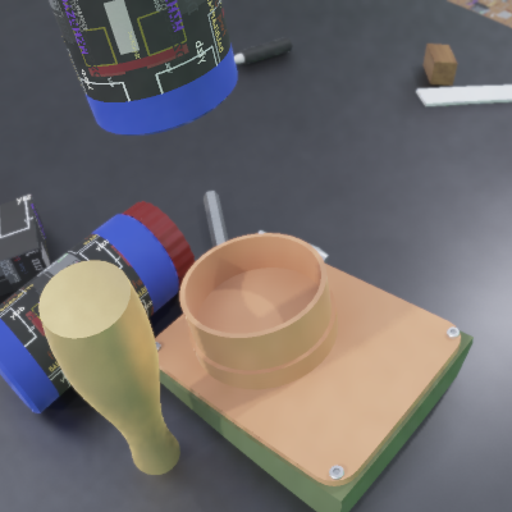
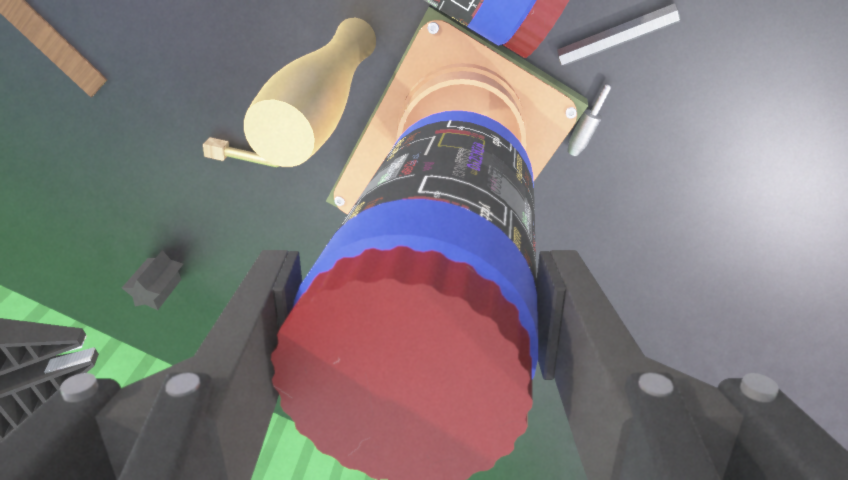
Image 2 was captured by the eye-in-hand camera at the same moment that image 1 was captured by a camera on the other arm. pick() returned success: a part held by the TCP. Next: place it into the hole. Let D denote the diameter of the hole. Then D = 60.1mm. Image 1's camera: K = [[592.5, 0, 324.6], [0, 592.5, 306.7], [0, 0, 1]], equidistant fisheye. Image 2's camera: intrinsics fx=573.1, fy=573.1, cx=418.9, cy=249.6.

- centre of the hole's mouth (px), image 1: (251, 280)
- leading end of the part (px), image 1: (166, 95)
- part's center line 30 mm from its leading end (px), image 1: (142, 20)
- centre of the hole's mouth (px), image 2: (460, 145)
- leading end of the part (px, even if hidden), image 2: (458, 182)
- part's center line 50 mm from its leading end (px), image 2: (439, 248)
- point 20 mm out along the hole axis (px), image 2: (460, 158)
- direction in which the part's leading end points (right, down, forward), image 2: [0.16, -0.46, 0.87]
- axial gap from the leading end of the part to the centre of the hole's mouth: 89.2 mm
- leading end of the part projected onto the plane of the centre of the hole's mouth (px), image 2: (460, 117)
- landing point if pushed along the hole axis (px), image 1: (221, 280)

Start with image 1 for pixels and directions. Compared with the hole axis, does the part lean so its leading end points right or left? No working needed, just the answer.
right

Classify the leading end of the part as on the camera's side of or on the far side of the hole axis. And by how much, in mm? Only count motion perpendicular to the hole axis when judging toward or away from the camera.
far side, 6.0 mm

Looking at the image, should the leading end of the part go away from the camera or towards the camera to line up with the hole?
towards

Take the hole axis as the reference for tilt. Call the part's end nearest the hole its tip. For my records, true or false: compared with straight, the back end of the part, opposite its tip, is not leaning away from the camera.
True

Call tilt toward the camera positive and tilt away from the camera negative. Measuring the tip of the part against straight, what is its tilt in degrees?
-5°
